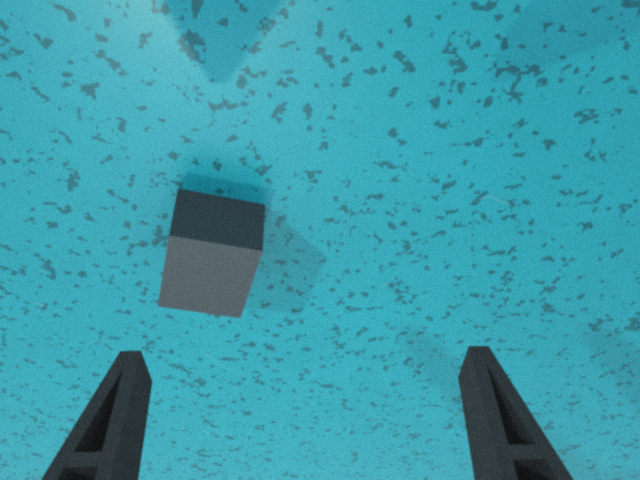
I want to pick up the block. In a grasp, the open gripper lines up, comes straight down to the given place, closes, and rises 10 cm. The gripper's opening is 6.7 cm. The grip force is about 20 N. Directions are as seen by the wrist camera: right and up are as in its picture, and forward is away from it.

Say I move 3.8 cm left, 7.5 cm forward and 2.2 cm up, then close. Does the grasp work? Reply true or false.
true

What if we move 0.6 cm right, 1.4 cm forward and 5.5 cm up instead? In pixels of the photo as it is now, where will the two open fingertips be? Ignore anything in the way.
[187, 117] and [473, 115]
